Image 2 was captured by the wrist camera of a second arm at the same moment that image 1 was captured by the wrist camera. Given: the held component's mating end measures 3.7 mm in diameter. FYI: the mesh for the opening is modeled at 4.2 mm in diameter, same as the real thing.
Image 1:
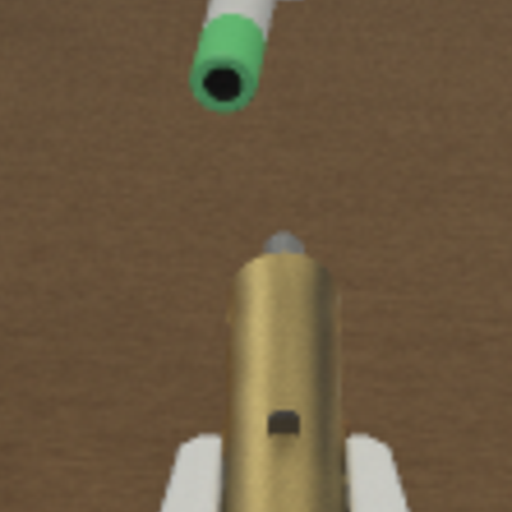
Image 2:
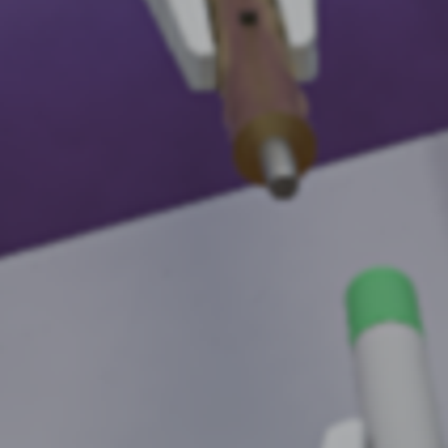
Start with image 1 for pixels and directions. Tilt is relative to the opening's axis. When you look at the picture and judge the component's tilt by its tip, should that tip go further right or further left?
The tip should go further right.

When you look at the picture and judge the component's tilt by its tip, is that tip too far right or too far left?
The tip is too far left.

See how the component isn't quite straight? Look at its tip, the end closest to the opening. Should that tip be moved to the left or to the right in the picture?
Right

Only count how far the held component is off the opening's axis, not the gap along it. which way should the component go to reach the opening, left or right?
left

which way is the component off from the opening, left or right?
right

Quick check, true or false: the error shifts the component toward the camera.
False

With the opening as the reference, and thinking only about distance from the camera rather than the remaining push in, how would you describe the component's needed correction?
Closer to the camera
